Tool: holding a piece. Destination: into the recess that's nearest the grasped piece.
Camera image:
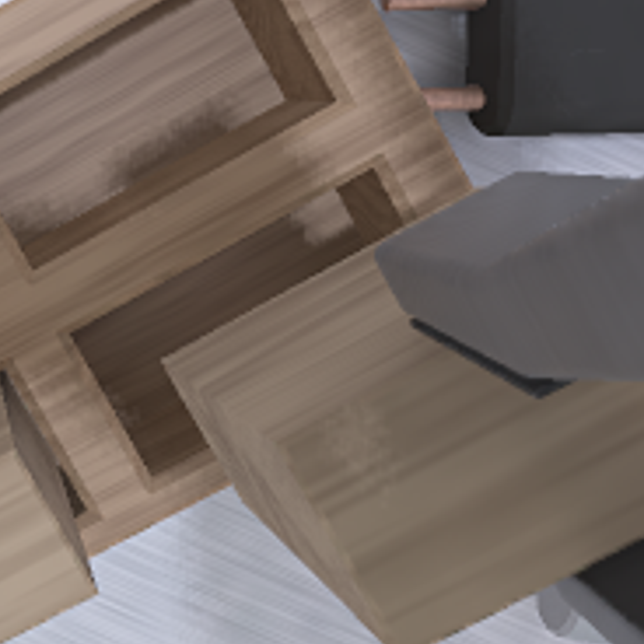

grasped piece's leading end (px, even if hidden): [355, 346]
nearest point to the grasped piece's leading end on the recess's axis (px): [299, 354]
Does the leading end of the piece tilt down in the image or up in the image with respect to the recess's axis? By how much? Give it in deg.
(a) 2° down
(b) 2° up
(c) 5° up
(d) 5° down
d
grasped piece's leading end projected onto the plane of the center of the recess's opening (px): [313, 320]
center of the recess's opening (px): [262, 327]
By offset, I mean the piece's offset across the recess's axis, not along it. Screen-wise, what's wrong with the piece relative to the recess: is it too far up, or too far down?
It's too far up on the screen.
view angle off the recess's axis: 17°
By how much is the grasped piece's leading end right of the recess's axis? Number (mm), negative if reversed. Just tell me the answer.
8.4
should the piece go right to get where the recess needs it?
no
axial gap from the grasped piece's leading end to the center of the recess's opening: 22.7 mm
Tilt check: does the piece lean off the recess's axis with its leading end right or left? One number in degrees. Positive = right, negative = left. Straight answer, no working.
1
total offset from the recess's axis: 8.6 mm
